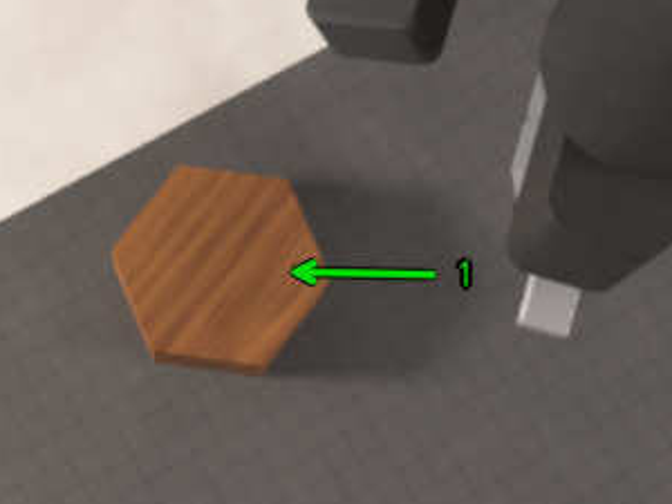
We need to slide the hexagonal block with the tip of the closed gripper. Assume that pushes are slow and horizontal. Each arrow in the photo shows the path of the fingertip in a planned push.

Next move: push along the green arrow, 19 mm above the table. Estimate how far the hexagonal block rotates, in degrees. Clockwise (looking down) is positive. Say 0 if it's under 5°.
0
